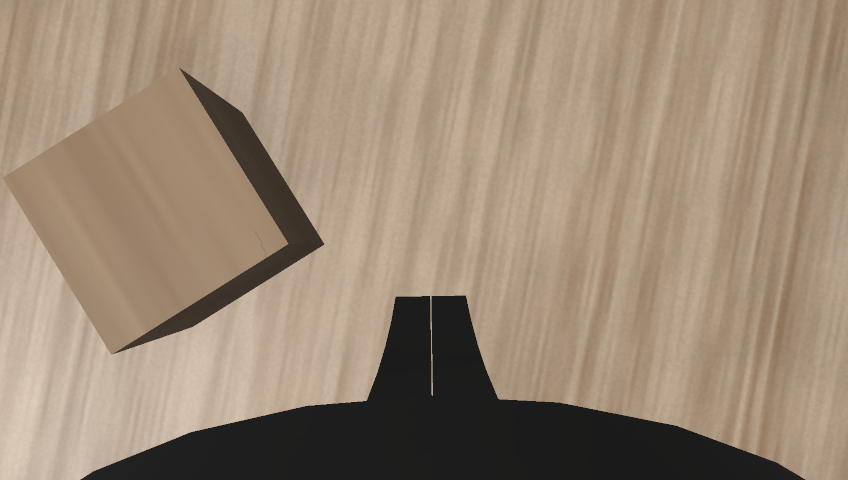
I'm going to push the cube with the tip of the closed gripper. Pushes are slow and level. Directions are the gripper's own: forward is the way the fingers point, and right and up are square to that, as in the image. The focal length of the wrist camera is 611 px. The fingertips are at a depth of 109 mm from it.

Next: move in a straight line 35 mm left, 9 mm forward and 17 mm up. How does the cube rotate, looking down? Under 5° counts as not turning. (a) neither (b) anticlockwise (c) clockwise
b

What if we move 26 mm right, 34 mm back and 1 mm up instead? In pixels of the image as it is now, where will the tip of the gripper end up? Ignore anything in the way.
(638, 461)

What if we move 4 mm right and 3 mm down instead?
(455, 336)

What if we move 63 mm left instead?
(78, 326)

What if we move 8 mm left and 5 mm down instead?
(387, 345)
